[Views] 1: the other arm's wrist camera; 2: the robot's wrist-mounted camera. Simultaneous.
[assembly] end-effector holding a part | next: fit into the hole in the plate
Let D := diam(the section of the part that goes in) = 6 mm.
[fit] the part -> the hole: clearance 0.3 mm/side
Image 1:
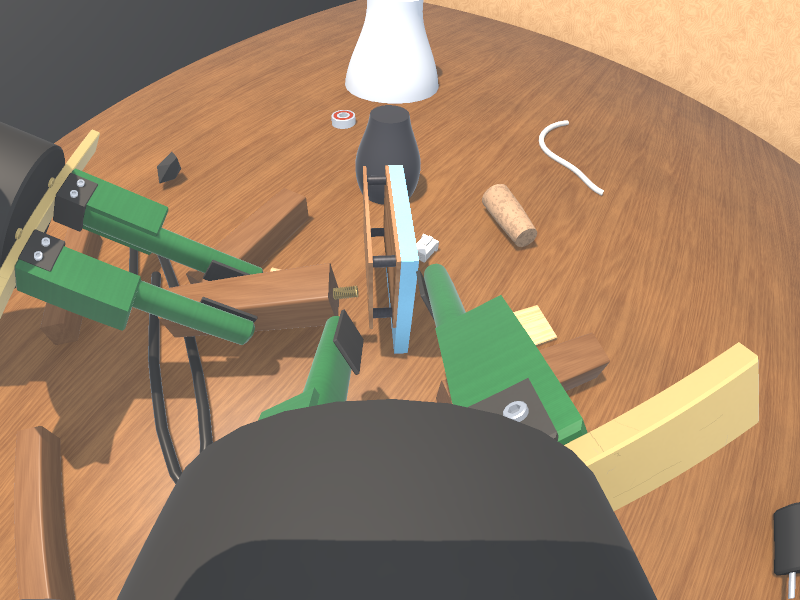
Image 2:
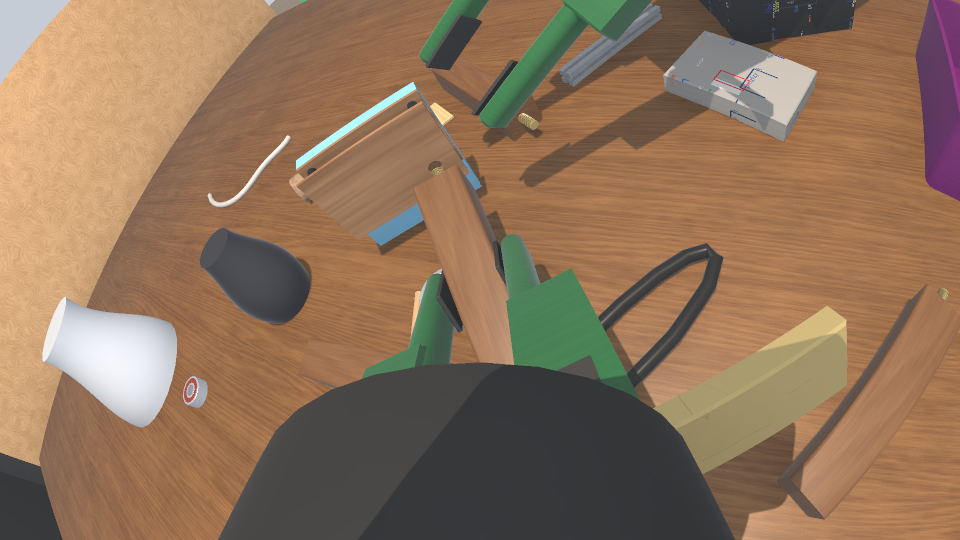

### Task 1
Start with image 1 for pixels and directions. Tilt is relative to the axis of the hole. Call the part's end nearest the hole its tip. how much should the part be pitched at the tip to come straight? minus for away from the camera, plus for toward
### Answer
-8°
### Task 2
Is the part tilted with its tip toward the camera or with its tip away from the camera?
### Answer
It's tilted 8° with its tip toward the camera.
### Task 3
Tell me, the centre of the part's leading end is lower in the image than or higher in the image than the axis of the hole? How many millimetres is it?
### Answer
0.5 mm higher
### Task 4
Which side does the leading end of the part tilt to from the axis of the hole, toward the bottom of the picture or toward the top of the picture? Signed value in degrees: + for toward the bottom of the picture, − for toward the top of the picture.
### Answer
-4
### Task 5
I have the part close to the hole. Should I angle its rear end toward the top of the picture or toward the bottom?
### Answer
Top
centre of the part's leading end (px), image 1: (357, 291)
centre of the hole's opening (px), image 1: (367, 291)
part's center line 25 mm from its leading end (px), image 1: (307, 296)
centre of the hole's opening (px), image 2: (435, 166)
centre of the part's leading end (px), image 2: (437, 171)
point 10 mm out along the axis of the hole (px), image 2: (440, 179)
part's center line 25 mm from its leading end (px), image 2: (453, 212)
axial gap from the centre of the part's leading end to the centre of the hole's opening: 5.0 mm
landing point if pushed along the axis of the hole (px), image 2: (434, 165)
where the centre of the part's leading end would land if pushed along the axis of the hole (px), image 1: (367, 290)
